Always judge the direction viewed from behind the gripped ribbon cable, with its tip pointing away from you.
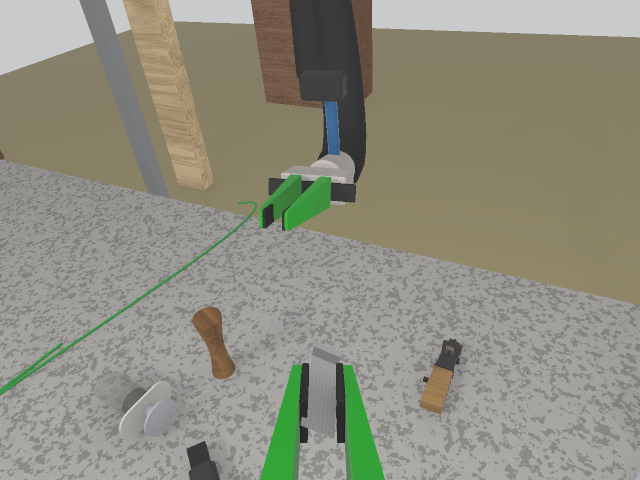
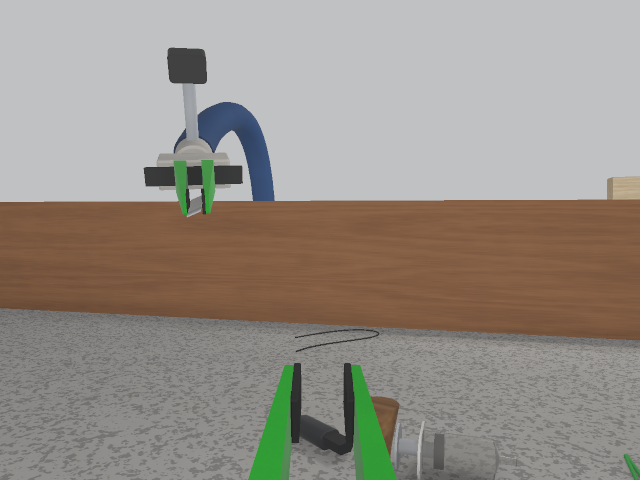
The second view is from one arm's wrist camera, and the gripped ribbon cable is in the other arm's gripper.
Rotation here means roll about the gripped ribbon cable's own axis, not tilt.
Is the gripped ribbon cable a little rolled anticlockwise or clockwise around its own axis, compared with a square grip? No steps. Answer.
Clockwise
